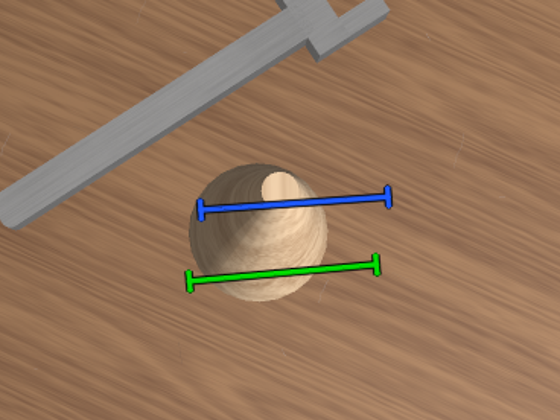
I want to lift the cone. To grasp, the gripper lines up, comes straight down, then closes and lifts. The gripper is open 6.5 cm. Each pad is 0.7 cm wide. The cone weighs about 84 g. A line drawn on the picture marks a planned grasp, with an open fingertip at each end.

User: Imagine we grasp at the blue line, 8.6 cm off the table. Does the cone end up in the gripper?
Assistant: Yes.
